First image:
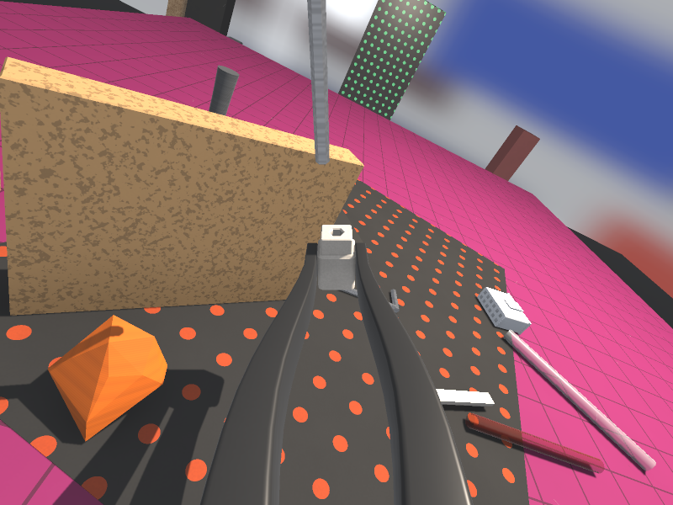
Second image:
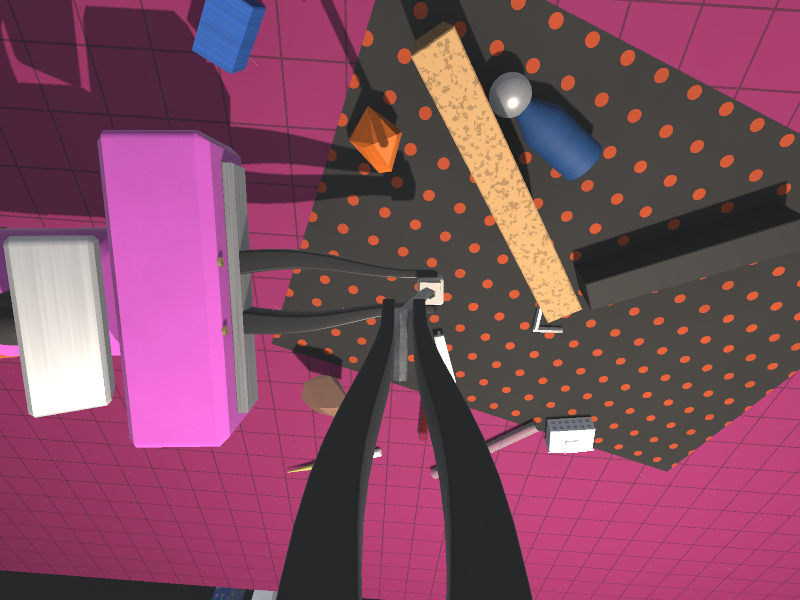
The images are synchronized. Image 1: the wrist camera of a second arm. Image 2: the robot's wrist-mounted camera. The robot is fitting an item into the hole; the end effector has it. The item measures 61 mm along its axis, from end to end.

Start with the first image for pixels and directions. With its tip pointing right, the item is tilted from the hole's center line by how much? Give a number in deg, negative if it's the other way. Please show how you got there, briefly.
Tip at (322, 162)
30 mm back along its center line: (318, 62)
If it were straight, that would be at (320, 60)
The difference has a component of 1.1 px left
At about 3.59 px/mm, that's 1.1 / 3.59 = 0.3 mm
Its back end leans asin(0.3 / 30) = 1° that way, so its tip points right
So: 1
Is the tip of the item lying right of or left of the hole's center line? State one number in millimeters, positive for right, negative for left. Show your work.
Tip at (322, 162), hole at (336, 231)
Gap along the axis ≈ 27.8 mm
Pushed straight in, it lands at (324, 232)
Its miss has a component of 12.3 px left
Scale that way ≈ 2.65 px/mm
Offset = 12.3 / 2.65 = 4.6 mm
So: -4.6
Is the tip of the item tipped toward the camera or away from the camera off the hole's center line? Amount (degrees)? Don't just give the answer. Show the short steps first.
If it were straight, the item would be seen about 68° from end-on
It's seen about 63° from end-on
Its back end leans 68 - 63 = 5° toward the camera, so its tip points away from the camera
So: 5° away
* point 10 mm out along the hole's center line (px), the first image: (336, 208)
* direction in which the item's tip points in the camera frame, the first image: [0.01, 0.75, 0.66]
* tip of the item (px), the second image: (426, 292)
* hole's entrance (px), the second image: (429, 293)
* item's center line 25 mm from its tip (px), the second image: (418, 300)
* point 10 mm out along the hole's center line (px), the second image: (429, 296)
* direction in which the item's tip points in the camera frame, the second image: [0.20, -0.15, 0.97]
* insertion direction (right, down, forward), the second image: [0.10, -0.16, 0.98]
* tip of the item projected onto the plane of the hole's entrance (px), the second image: (428, 284)
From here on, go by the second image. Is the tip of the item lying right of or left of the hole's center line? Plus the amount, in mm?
0.6 mm left
